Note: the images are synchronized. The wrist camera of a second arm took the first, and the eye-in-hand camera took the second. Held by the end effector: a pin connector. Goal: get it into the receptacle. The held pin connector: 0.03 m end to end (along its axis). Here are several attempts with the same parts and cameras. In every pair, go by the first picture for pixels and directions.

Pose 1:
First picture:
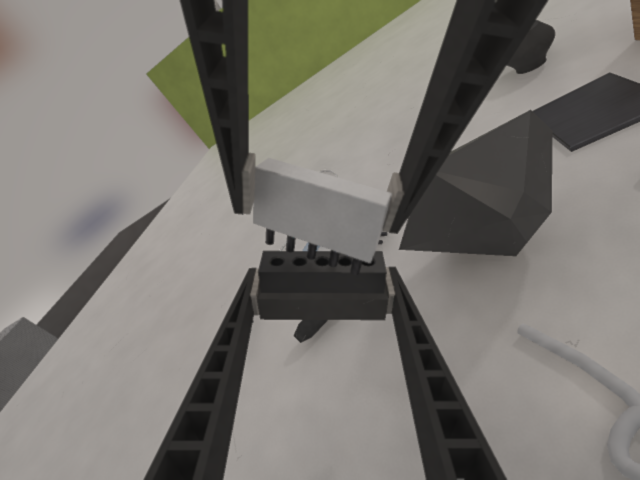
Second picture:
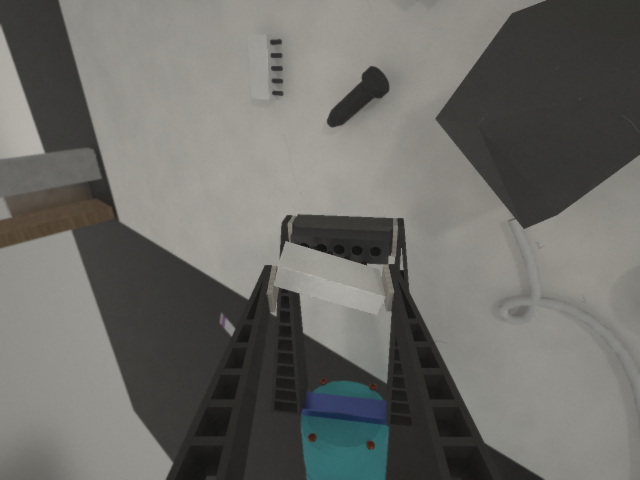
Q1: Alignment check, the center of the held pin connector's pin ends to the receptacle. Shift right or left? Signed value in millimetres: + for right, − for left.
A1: +3.9
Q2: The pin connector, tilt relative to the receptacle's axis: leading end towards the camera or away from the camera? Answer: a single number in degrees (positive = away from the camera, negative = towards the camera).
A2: 0
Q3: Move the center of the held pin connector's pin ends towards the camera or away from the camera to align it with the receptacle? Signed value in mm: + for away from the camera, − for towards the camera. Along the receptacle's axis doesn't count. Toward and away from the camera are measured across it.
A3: +0.7
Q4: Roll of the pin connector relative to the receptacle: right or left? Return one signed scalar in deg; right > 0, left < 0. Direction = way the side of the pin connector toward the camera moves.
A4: -20
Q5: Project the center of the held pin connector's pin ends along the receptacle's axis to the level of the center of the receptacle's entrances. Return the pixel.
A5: [311, 262]
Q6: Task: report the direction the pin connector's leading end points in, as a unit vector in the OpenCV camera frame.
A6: [-0.14, 0.80, 0.58]

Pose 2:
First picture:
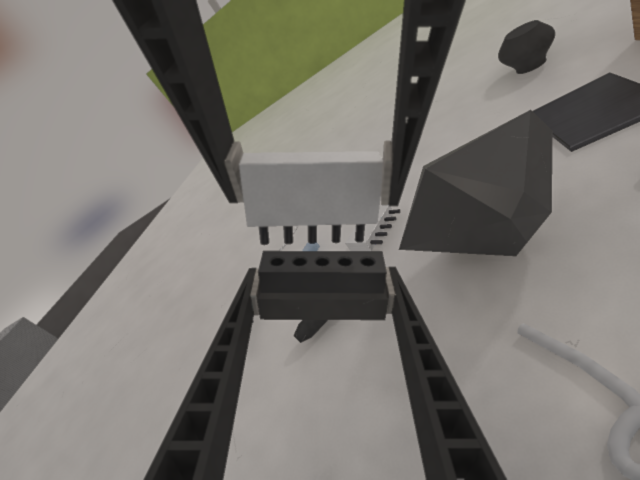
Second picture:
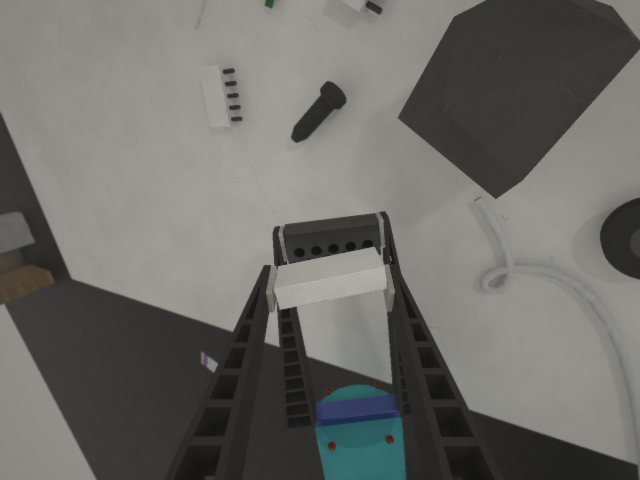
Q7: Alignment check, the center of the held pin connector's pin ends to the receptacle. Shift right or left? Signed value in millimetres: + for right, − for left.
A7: +3.3
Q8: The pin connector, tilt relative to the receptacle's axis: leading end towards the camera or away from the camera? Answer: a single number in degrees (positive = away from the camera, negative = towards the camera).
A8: -2
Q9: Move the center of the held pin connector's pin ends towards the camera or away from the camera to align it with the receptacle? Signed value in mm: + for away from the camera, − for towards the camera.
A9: -0.1
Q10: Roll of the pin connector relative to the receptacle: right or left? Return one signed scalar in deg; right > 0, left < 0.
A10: +5
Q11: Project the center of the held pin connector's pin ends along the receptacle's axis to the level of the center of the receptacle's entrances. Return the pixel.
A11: [313, 261]
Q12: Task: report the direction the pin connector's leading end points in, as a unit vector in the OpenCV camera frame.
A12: [-0.01, 0.83, 0.56]

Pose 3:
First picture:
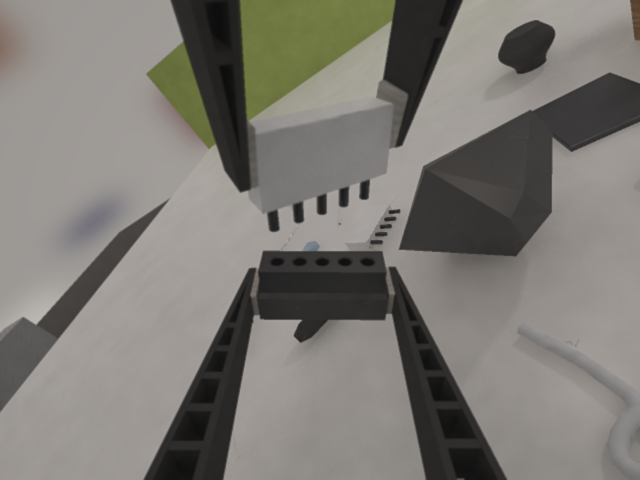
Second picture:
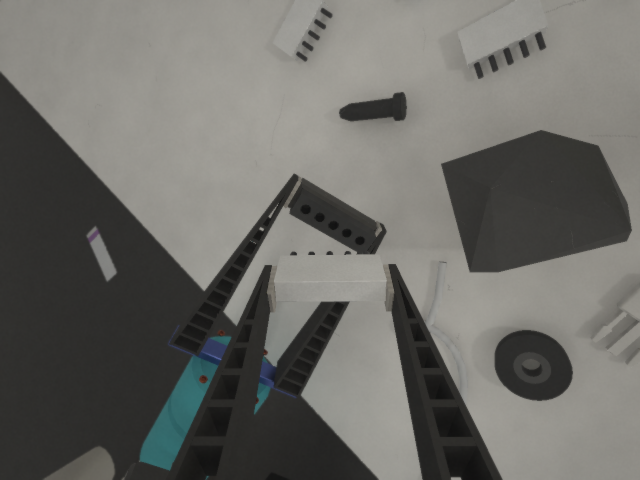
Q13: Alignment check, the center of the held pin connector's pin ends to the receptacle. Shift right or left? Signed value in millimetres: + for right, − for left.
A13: 0.0
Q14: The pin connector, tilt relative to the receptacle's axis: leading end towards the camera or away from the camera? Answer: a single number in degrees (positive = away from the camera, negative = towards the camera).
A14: +1
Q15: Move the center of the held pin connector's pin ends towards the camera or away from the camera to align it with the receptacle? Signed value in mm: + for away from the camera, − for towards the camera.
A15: +4.6
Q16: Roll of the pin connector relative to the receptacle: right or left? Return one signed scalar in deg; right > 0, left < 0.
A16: +33
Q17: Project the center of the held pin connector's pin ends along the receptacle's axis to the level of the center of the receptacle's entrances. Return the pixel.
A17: [322, 269]
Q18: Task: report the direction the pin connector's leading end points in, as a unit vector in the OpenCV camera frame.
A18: [0.02, 0.79, 0.61]

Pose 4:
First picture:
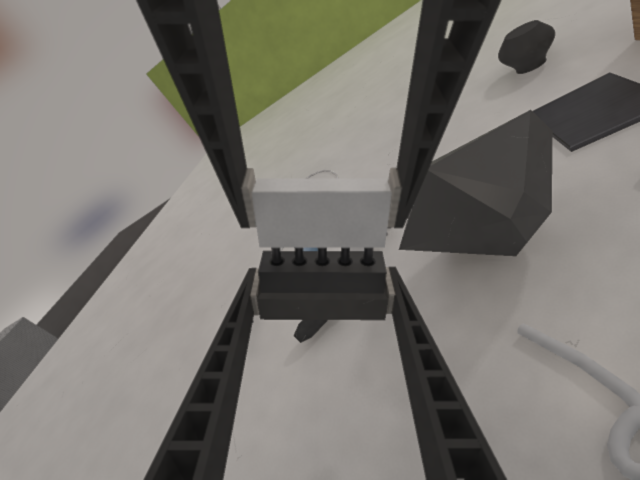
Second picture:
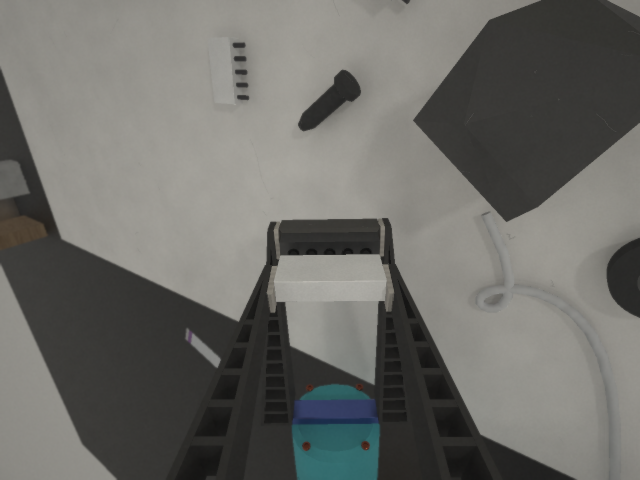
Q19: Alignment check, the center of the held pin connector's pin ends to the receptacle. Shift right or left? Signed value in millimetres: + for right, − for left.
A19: 0.0
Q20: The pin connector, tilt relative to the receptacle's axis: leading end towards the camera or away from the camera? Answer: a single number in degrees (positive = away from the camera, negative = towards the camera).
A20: 0
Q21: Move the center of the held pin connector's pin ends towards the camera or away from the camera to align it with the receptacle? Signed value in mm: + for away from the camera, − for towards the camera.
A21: 0.0
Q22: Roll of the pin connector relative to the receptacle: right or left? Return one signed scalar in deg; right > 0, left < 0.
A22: 0
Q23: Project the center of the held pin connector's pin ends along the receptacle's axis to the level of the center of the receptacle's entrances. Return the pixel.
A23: [322, 261]
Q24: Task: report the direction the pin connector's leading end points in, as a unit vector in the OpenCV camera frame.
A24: [0.01, 0.80, 0.59]

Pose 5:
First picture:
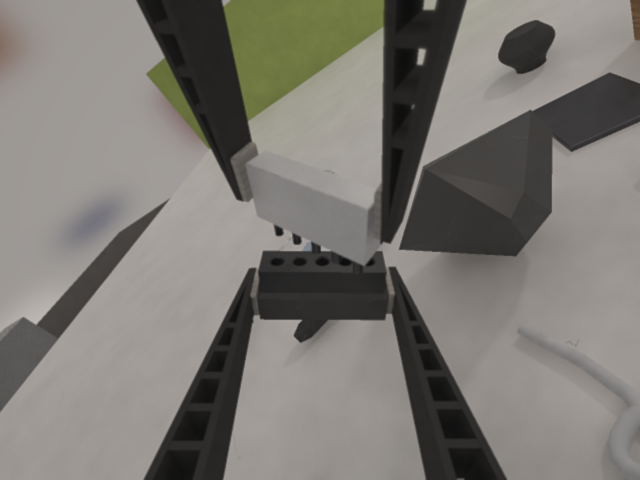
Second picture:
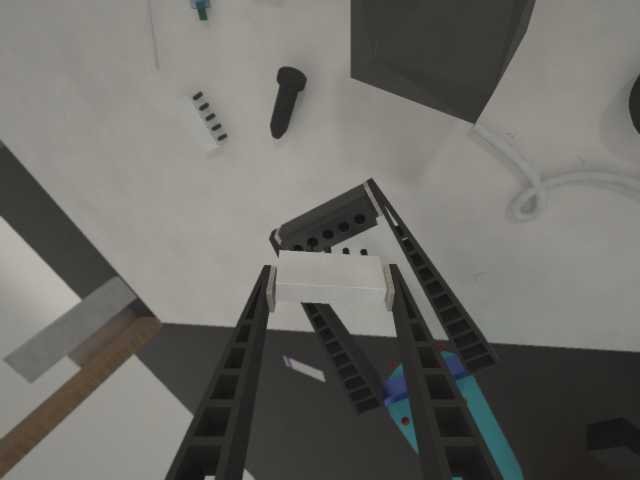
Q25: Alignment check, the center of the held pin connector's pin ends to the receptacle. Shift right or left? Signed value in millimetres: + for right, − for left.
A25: +2.0
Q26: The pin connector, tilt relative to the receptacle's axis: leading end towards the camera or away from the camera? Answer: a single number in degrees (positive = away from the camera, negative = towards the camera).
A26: +8
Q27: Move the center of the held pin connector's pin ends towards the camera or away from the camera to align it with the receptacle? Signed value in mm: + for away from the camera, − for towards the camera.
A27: +3.0
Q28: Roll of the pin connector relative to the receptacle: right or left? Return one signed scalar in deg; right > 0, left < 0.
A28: -34
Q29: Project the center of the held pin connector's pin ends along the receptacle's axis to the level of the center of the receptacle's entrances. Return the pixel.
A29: [316, 266]
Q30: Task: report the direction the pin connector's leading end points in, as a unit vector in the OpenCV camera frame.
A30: [0.04, 0.71, 0.70]

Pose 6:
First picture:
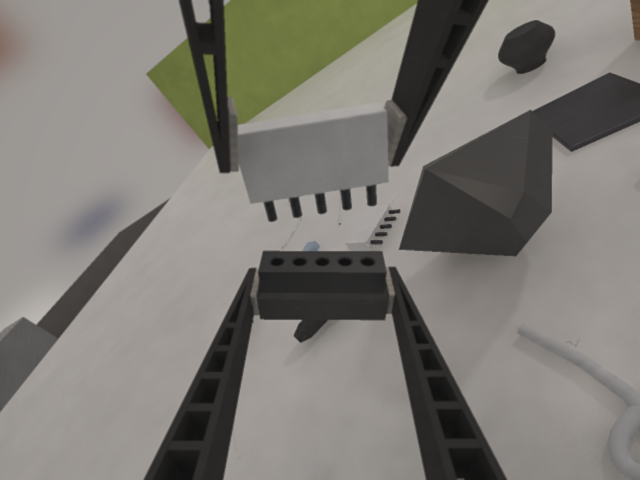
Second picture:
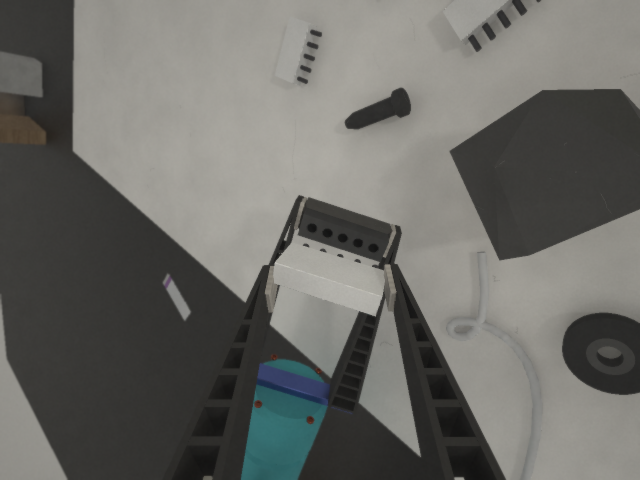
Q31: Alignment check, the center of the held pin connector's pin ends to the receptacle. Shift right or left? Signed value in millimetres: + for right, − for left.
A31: -0.2
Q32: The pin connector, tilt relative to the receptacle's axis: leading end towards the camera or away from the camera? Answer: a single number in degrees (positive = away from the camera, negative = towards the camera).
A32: 0
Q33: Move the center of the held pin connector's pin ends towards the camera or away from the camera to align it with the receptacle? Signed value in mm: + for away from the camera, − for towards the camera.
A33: 0.0
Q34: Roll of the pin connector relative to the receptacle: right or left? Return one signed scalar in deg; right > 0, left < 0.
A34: +5
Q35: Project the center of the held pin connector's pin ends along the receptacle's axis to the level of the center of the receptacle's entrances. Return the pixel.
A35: [322, 261]
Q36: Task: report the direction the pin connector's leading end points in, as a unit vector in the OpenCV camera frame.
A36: [0.14, 0.80, 0.59]
